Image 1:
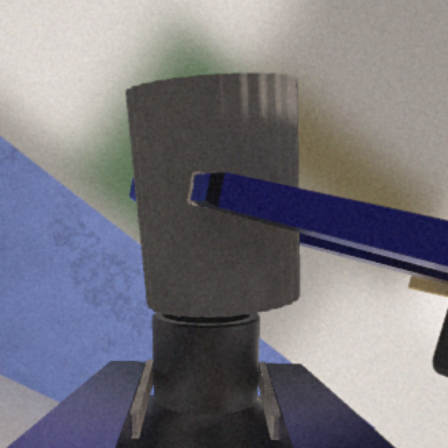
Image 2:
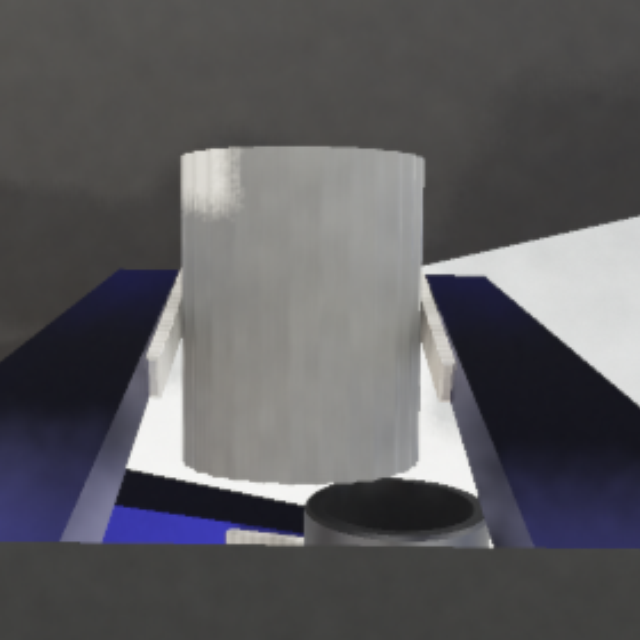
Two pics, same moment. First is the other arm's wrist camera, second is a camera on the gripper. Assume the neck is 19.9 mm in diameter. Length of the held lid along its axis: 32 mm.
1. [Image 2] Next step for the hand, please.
Tilt the held lid's tail end 4.5° toward the camera, pivoting on its leading end. Shift the held lid 10.5 mm right. Then slide it straight on.
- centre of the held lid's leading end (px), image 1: (223, 298)
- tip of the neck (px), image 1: (206, 314)
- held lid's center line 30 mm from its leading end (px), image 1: (211, 99)
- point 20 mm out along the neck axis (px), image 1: (206, 200)
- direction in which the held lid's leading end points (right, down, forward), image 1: [0.06, 0.94, 0.34]
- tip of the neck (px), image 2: (397, 504)
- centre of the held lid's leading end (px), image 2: (300, 458)
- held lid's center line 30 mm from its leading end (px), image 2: (302, 176)
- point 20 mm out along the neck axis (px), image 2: (402, 319)
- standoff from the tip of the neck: 4.6 mm
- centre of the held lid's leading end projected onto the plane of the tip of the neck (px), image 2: (299, 500)
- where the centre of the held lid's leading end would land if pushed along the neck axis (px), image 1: (222, 326)
